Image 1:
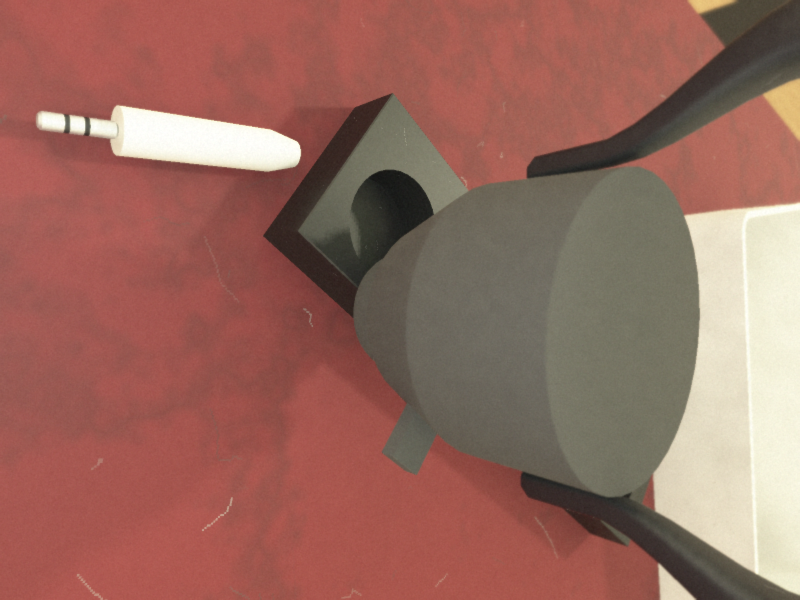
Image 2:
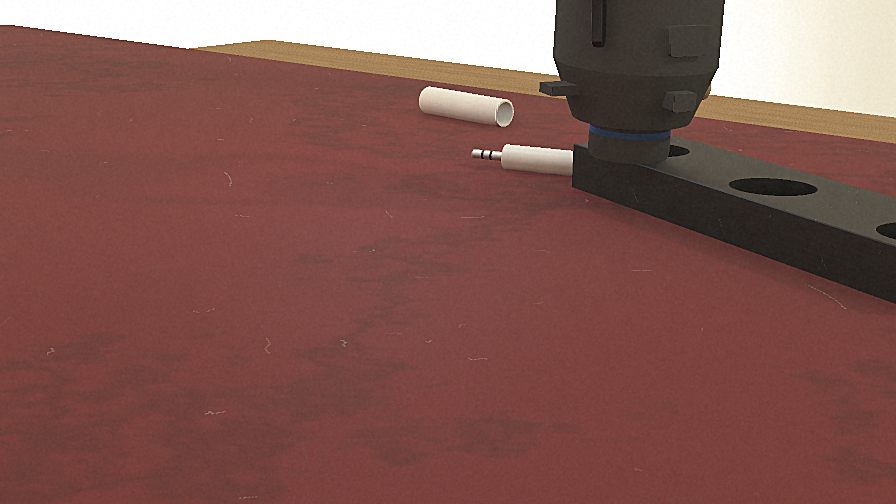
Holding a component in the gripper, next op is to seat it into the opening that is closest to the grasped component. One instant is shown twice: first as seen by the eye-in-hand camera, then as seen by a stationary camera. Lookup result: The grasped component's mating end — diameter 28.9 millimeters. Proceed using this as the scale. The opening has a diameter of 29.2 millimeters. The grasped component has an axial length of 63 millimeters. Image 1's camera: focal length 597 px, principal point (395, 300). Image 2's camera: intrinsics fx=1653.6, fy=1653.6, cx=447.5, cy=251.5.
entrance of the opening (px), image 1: (395, 226)
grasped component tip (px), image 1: (395, 311)
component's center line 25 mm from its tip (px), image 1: (471, 317)
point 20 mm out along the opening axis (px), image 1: (451, 220)
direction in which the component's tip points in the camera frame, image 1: [-0.68, -0.05, 0.73]
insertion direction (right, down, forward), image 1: [-0.65, -0.02, 0.76]
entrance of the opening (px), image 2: (650, 149)
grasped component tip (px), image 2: (628, 155)
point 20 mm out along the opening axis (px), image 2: (652, 95)
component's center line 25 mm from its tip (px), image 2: (633, 85)
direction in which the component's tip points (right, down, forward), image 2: [-0.05, 0.96, 0.28]
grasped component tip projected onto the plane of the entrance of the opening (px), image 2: (627, 158)
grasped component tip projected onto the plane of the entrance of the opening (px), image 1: (391, 311)
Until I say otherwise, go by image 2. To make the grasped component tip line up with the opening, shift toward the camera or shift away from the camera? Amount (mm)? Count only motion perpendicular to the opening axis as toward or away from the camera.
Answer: 20.2 mm away
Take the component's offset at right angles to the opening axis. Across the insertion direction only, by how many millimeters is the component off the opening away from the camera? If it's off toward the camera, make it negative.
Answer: -20.2 mm
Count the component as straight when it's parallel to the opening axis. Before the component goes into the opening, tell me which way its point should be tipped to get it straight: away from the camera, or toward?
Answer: Toward
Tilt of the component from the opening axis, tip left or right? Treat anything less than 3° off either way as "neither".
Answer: neither
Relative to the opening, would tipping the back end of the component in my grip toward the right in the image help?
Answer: No
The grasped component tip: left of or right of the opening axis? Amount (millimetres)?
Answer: 7.8 mm left
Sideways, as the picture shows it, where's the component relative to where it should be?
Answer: Too far left
